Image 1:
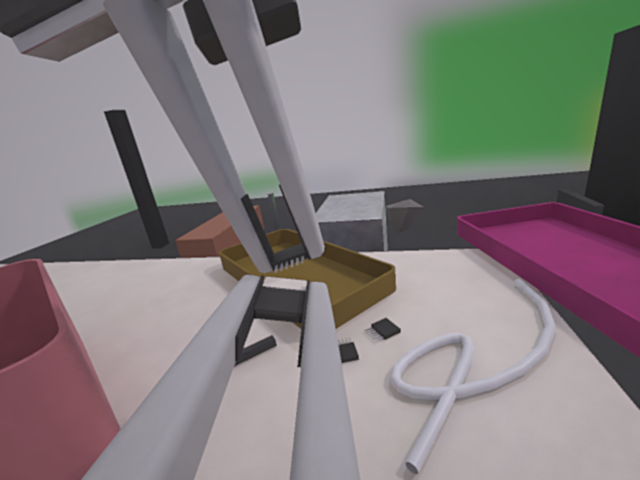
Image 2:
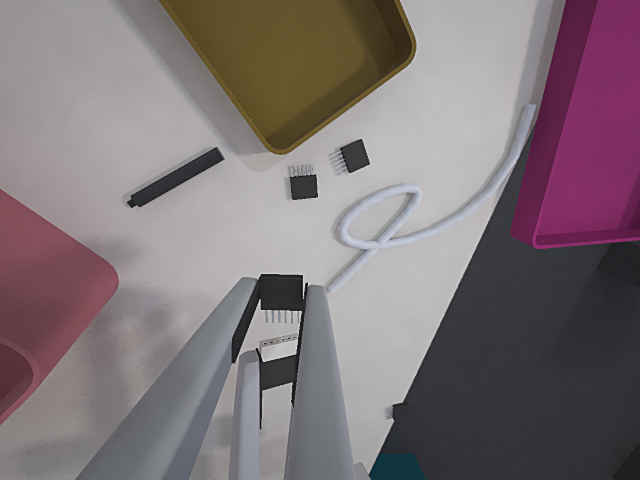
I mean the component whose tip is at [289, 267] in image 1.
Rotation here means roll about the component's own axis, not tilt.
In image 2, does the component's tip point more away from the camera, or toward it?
Away
